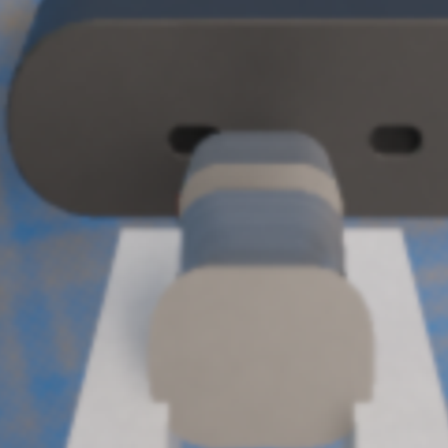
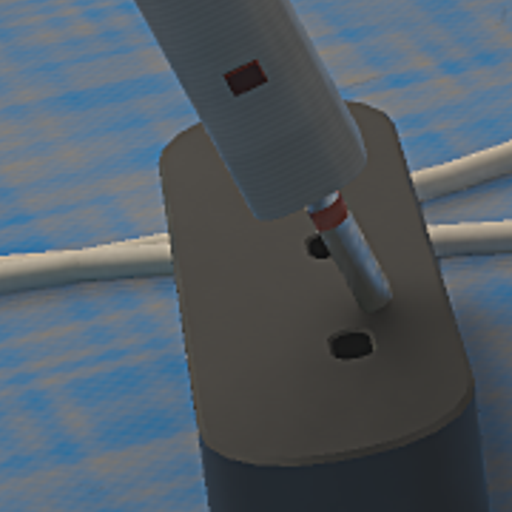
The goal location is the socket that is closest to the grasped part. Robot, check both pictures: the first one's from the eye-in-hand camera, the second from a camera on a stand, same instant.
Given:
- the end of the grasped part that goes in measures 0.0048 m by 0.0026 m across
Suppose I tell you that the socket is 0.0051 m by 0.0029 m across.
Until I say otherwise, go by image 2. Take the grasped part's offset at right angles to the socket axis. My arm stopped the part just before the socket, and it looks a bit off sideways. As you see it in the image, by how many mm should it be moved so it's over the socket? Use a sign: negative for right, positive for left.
+2.2 mm
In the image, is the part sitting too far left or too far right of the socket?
Right
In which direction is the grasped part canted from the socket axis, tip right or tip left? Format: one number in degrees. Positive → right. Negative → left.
19
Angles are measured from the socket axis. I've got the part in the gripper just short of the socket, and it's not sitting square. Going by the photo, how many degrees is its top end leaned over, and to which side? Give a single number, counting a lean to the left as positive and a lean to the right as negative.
19°
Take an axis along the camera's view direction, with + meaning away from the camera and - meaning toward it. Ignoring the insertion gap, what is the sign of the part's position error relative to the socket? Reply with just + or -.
+
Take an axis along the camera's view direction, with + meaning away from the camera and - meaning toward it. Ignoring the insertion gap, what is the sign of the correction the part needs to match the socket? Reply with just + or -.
-
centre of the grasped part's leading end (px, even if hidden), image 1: (259, 169)
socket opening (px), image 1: (194, 141)
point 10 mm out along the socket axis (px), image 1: (189, 192)
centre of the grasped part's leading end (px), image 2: (375, 297)
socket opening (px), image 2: (352, 343)
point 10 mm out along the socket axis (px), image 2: (336, 224)
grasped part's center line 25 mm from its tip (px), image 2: (231, 33)
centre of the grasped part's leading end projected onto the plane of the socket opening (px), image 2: (376, 304)
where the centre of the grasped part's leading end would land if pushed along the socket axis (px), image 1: (259, 166)
